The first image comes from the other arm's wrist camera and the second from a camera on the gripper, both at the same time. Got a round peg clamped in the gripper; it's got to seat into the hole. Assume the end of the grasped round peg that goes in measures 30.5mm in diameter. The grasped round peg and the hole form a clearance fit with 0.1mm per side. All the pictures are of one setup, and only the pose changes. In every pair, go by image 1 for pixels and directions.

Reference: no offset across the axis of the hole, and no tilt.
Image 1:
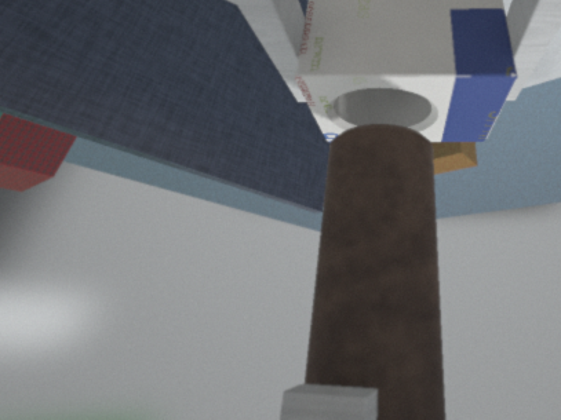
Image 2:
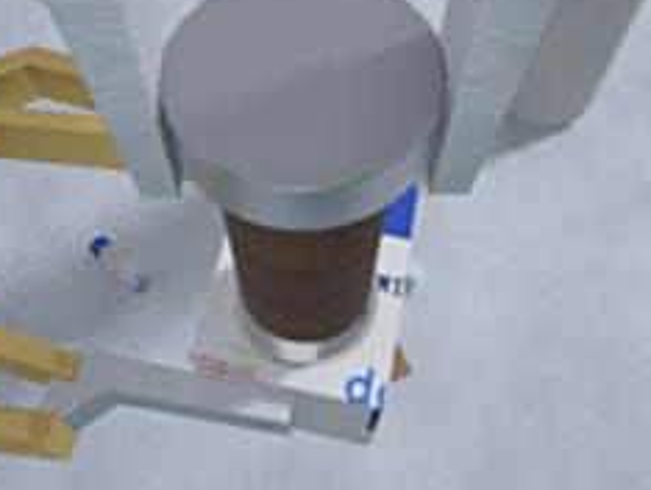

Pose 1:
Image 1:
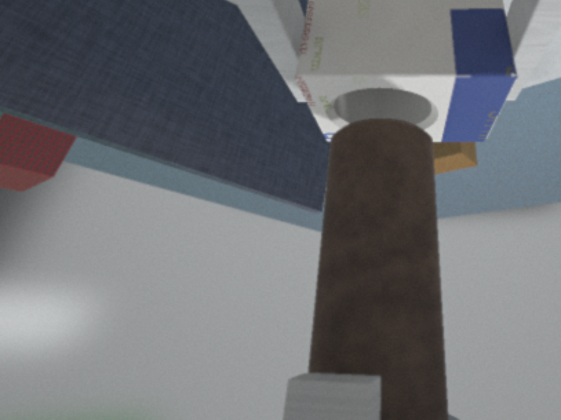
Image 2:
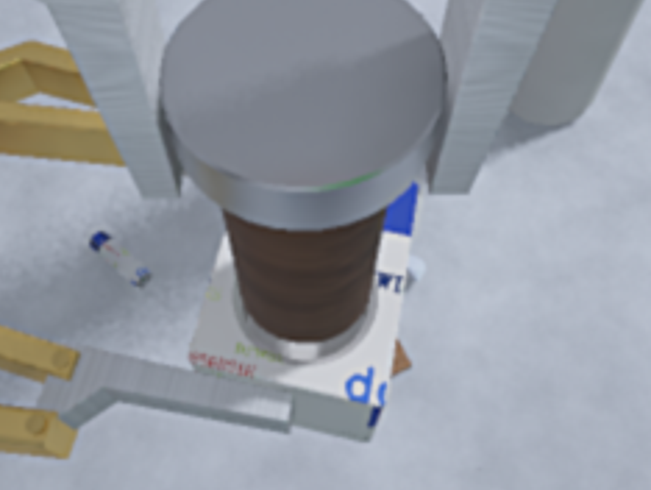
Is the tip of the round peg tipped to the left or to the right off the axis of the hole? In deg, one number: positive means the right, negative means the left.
-0.5
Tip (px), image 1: [382, 137]
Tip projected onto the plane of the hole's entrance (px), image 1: [382, 115]

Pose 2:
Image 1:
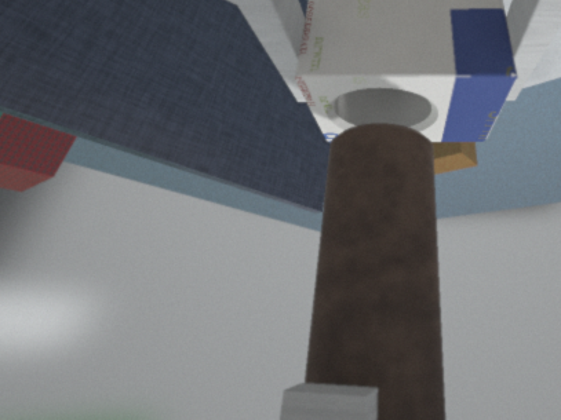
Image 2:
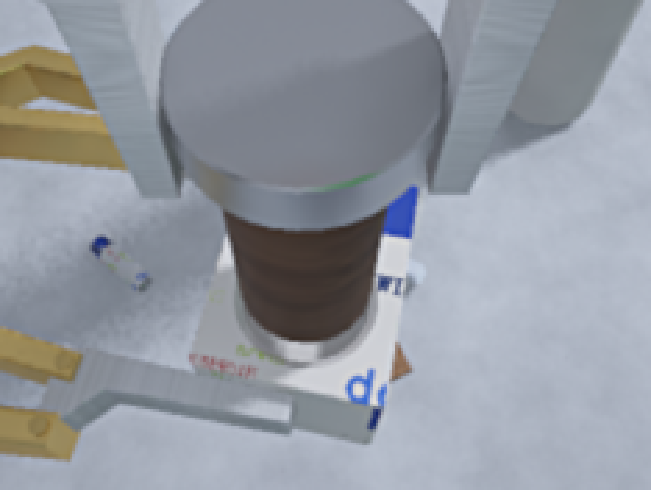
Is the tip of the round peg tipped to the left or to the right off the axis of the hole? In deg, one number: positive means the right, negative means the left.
0.1
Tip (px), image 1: [382, 141]
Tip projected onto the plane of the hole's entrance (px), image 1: [383, 115]
